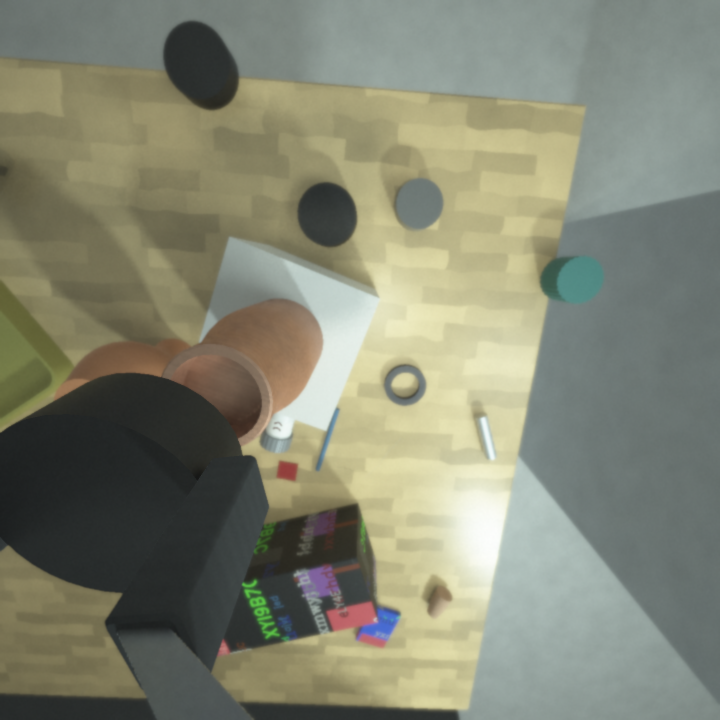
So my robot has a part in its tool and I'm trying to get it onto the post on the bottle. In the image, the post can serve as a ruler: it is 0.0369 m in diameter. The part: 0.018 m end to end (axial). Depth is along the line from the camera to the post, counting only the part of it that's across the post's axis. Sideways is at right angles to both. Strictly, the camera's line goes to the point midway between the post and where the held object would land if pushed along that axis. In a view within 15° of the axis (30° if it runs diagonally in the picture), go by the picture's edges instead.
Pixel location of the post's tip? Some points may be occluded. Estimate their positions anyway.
[215, 399]
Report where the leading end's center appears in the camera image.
[152, 455]
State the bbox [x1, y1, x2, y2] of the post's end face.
[159, 346, 269, 449]
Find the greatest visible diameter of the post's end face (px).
113 px
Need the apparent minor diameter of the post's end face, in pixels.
99 px
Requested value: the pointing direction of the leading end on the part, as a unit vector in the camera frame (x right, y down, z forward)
[0.00, -0.37, 0.93]
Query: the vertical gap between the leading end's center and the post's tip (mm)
35 mm
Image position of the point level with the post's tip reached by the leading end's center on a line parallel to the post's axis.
[215, 400]
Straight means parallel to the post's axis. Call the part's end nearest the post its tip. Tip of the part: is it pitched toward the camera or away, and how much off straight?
Toward, 4.5°
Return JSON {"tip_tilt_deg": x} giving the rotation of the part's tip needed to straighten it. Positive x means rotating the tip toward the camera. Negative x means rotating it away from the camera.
{"tip_tilt_deg": -4.5}
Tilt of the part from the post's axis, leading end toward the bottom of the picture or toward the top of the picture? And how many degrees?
Up, 4.4°
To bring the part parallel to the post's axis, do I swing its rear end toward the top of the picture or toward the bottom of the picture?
Up
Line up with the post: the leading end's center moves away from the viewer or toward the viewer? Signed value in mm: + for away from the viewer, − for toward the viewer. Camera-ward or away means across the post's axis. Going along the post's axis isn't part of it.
0
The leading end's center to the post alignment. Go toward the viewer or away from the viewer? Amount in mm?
0 mm
